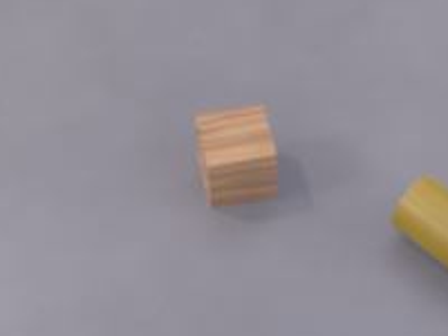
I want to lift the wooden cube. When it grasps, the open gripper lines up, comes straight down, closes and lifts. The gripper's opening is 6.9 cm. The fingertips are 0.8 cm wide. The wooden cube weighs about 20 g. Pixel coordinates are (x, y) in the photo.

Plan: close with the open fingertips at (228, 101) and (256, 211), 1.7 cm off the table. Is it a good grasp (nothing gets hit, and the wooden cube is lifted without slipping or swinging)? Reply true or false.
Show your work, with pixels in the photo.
Way in: clear.
The fingers overlap it by 1.5 cm from their tips.
Width at the pads: 3.1 cm
Once gripped, the pads press on it head-on.
Weight: about 20 g
Center of mass: (236, 156), 0.3 cm horizontally from the middle of where it's gripped
The pads can hold that.
Answer: true
